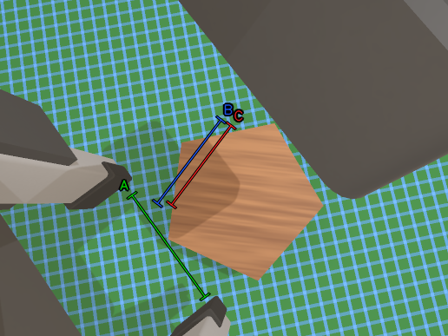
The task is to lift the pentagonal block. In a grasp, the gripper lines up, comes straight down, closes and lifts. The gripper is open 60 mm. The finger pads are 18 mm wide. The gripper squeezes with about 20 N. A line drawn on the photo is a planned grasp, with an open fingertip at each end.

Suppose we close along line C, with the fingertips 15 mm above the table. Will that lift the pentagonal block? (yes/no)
no
